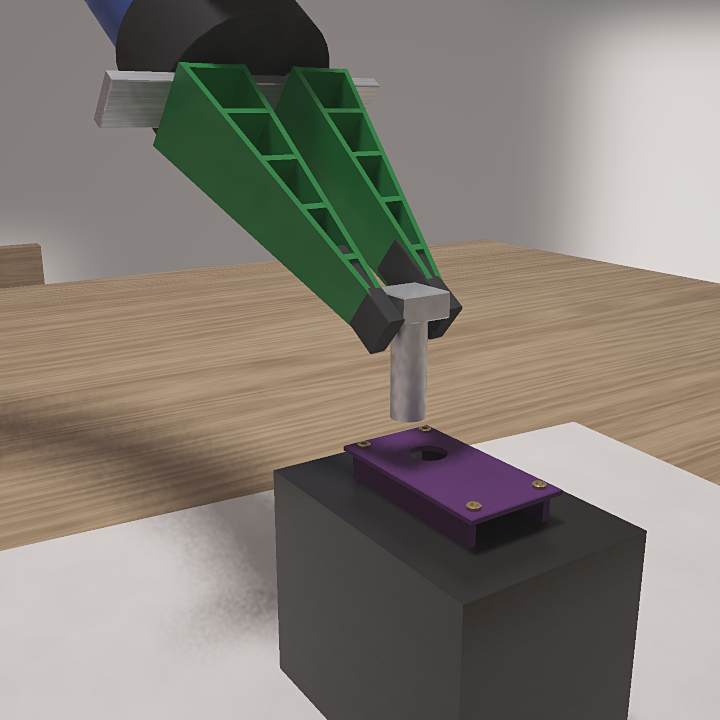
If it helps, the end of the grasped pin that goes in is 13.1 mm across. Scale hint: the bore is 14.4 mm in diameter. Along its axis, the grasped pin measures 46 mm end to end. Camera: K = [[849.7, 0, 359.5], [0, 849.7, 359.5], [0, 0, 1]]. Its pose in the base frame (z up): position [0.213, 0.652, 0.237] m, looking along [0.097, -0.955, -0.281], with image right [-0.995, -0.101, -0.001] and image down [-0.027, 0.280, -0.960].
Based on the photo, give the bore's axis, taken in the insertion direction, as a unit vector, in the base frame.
[0.00, 0.00, -1.00]
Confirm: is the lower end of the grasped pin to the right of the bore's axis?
No
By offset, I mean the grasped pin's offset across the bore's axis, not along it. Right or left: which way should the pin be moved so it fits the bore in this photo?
right
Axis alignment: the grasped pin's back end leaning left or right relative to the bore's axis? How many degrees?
0°
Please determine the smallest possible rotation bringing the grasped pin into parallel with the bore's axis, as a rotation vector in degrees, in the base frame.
[0, 0, 0]
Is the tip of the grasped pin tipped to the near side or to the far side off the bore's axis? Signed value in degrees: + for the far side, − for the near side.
0
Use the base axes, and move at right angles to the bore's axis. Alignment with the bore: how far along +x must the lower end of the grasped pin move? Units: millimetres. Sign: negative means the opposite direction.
-7.6
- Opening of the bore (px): (428, 453)
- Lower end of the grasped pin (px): (407, 416)
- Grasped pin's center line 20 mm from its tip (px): (408, 363)
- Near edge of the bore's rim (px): (428, 460)
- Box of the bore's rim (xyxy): [408, 445, 447, 460]
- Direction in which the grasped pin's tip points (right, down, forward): [0.00, 0.96, 0.28]
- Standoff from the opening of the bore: 14.8 mm
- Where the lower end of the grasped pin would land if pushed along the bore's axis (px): (407, 454)
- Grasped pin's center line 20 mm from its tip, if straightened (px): (408, 363)
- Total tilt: 0°
